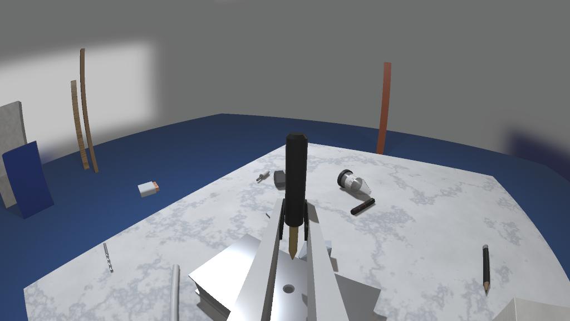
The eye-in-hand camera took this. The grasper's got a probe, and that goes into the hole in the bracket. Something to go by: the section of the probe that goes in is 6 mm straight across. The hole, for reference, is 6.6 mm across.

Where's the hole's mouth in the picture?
[288, 288]
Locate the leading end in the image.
[292, 259]
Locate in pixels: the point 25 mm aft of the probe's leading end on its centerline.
[293, 234]
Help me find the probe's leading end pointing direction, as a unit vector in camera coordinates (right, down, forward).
[-0.01, 0.94, 0.34]
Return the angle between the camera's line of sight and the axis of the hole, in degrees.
35
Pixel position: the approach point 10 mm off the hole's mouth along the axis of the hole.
[289, 281]
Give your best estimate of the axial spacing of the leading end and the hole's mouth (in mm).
24.9
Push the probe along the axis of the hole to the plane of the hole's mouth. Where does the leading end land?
[291, 279]
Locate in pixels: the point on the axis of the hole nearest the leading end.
[289, 268]
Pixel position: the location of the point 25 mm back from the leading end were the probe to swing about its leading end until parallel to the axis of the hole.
[293, 234]
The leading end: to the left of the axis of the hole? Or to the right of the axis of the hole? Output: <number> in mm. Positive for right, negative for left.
1.7
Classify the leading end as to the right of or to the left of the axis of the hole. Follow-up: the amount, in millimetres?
1.7 mm right
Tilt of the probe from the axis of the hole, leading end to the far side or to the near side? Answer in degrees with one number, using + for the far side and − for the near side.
0
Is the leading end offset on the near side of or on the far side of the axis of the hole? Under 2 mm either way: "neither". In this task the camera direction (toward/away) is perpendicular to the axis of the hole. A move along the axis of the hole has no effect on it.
Far side
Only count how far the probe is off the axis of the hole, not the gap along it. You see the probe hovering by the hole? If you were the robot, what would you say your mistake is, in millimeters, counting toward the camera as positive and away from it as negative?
-9.5 mm
